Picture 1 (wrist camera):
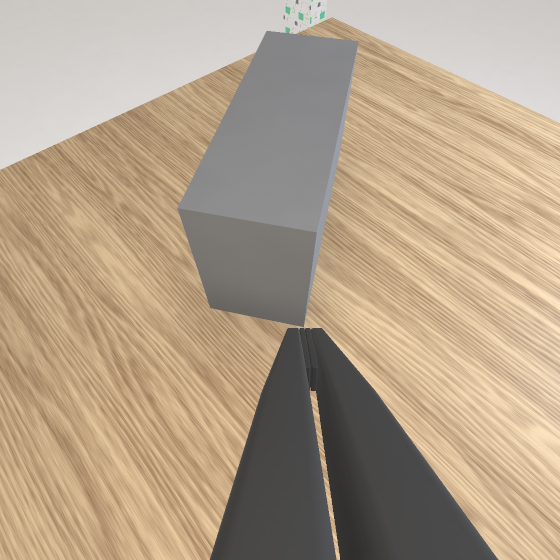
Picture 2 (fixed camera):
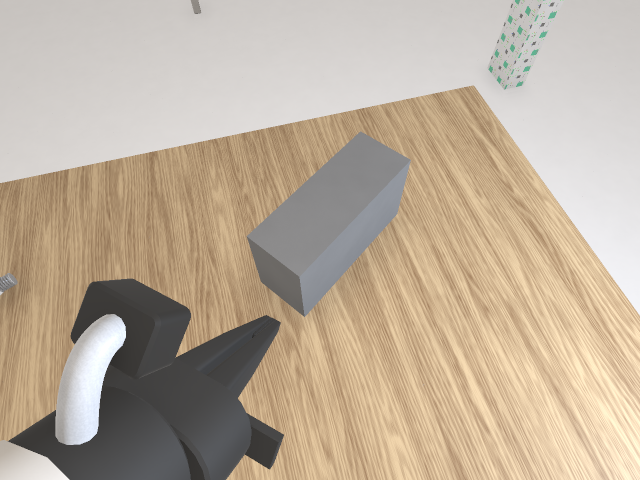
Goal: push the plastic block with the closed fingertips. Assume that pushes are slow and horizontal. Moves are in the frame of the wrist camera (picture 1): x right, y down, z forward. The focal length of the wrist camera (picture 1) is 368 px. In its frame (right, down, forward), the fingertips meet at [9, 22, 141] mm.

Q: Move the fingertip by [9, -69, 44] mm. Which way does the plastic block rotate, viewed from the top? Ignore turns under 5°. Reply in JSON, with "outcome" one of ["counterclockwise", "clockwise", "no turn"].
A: {"outcome": "counterclockwise"}

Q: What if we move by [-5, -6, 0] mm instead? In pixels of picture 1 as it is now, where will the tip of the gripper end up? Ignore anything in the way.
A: [291, 323]

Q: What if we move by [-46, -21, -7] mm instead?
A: [180, 284]
